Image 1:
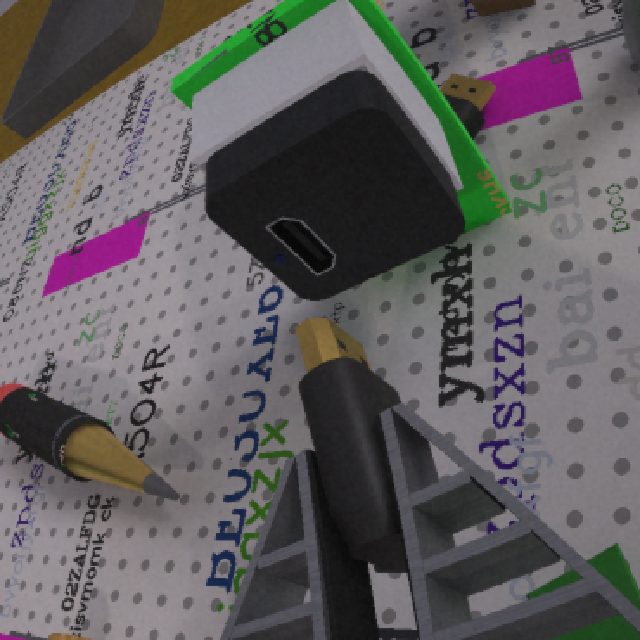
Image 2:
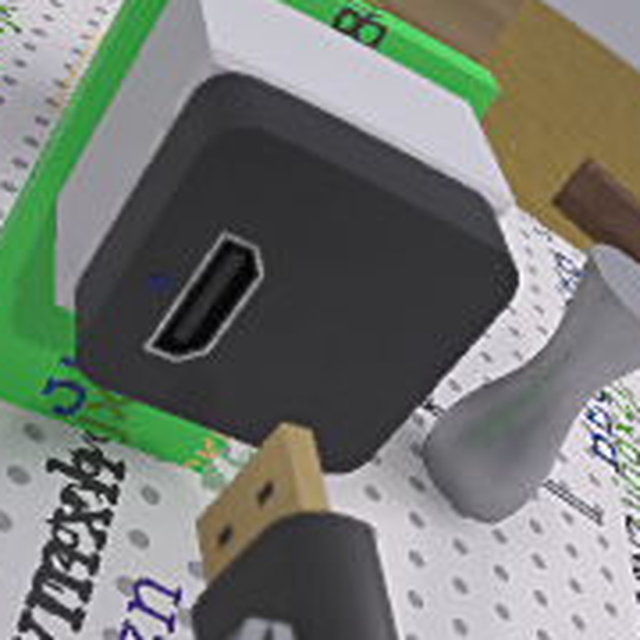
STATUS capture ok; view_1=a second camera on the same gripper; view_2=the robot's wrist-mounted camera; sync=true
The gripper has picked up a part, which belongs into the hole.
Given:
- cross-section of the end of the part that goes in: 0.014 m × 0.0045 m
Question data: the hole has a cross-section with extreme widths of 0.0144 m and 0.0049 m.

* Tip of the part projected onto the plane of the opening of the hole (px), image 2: (239, 316)
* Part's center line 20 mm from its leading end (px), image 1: (369, 457)
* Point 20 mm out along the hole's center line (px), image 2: (225, 456)
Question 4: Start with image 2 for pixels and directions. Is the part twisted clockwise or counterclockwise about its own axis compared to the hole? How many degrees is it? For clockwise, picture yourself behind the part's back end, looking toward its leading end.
Counterclockwise, 1.7°
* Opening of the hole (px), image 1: (305, 245)
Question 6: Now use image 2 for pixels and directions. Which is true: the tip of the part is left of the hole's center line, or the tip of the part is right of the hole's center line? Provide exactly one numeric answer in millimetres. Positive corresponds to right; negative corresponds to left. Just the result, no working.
2.6
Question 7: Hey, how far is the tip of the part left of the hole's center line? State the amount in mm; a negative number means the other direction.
-2.6
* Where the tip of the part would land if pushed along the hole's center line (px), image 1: (321, 237)
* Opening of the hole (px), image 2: (209, 303)
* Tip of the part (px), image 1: (333, 338)
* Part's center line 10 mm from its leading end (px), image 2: (280, 582)
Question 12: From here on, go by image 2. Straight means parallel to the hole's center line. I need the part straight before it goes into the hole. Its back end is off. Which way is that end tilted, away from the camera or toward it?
Away from the camera.
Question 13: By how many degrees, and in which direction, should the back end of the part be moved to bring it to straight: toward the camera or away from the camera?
9.2°, toward the camera
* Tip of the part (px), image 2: (259, 477)
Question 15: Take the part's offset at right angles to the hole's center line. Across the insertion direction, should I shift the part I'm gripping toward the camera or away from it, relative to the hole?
I should shift it toward the camera.
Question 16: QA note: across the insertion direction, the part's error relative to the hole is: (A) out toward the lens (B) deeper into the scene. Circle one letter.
B
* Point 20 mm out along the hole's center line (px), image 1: (314, 341)
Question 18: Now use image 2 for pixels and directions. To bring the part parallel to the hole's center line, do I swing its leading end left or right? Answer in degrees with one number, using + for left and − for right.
-4.6
